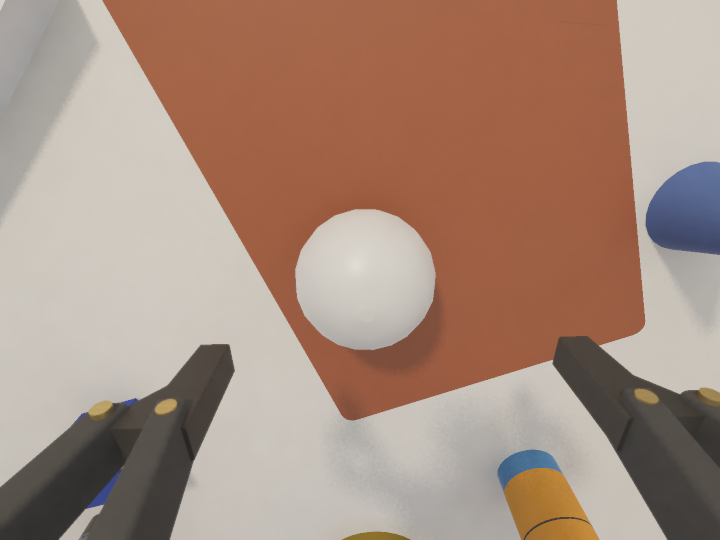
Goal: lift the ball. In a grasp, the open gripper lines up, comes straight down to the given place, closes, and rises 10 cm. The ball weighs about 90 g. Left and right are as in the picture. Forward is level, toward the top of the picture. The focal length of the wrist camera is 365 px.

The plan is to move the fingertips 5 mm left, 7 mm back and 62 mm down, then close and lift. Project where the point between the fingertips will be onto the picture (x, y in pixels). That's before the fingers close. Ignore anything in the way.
[369, 285]

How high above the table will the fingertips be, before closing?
37 mm

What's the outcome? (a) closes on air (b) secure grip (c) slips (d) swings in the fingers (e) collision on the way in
b

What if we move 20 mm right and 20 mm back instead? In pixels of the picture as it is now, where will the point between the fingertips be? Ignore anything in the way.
[451, 403]

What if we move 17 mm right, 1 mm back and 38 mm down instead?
[425, 296]
